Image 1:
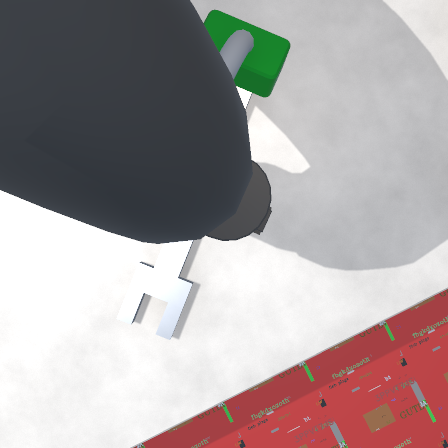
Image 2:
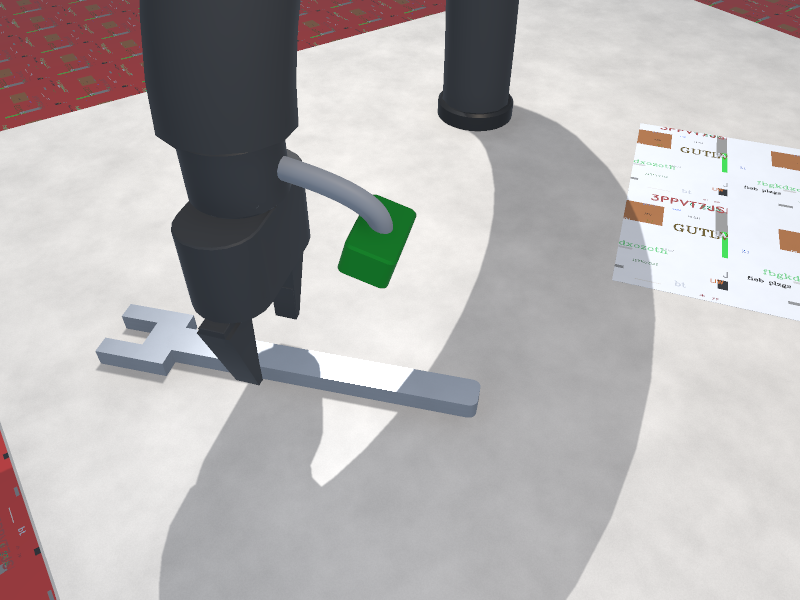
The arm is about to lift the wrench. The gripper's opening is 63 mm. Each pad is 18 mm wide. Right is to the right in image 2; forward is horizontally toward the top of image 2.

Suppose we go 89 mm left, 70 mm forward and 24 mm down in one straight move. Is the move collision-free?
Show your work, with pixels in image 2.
Path of the gripper's tip: (269, 346) to (179, 304)
Height above the table: 25 mm to 1 mm
After 54 mm, a finger hits the wrench at (216, 357).
Answer: No.
